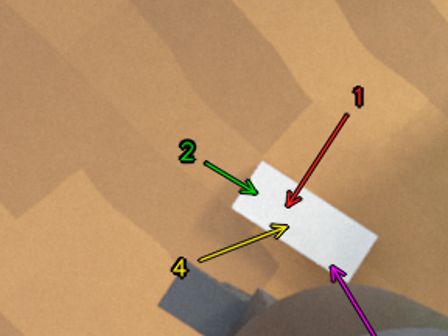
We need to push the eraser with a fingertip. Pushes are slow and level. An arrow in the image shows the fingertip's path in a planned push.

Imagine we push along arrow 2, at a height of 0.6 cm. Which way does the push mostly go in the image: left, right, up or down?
right

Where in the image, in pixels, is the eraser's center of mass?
(303, 221)

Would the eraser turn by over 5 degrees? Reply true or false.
false
